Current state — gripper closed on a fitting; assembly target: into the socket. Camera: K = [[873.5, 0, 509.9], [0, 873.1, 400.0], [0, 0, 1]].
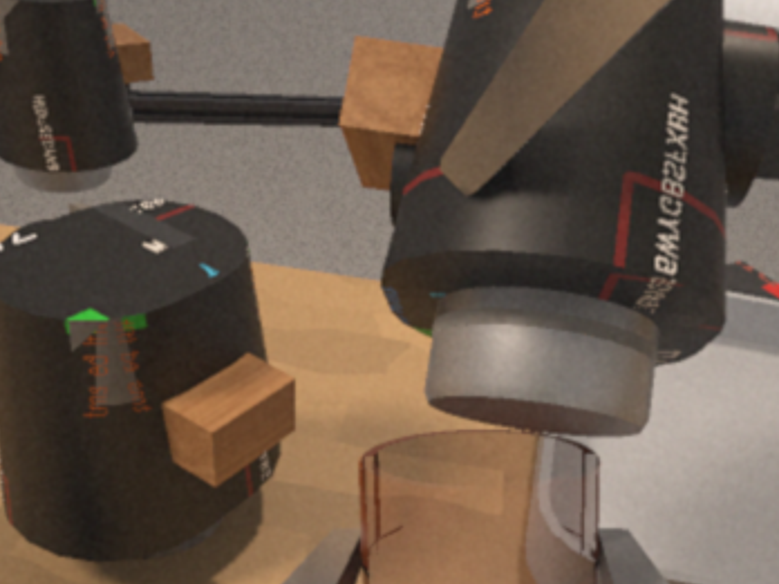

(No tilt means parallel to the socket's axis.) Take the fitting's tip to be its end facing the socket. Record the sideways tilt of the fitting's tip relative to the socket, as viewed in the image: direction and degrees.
Left, 7.9°
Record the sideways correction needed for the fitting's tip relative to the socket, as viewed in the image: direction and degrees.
Right, 7.9°
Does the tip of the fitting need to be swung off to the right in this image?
Yes.
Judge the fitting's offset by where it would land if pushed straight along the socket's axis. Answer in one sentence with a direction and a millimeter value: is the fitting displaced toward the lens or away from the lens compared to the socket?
It is displaced 10.6 mm toward the lens.
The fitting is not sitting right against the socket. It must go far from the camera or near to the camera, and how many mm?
Far from the camera, by 10.6 mm.
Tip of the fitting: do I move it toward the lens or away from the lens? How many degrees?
Away from the lens, 20.1°
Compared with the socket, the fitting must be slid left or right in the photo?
Left
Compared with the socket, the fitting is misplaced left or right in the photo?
Right
